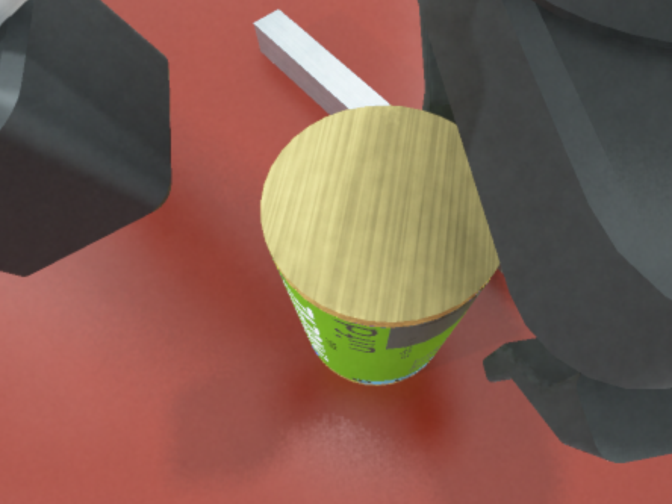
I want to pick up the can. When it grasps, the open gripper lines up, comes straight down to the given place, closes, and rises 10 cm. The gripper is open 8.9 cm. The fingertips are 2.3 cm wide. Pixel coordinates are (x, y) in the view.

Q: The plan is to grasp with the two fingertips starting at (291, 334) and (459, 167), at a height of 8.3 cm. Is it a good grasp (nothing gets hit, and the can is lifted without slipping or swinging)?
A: Yes
